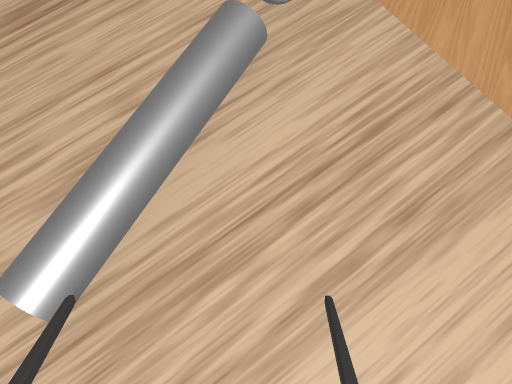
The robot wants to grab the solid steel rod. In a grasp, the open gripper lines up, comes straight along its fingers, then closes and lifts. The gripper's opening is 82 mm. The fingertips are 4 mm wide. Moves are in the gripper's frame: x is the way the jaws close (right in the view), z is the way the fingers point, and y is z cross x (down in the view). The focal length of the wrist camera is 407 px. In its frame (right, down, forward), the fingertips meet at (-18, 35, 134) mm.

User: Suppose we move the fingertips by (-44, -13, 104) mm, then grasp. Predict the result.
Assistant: It slips out of the fingers as they lift.

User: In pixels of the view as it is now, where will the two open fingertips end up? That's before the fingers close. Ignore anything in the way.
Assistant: (64, 143) and (216, 143)

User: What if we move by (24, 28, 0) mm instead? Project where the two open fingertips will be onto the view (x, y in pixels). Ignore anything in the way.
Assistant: (158, 358) and (385, 358)
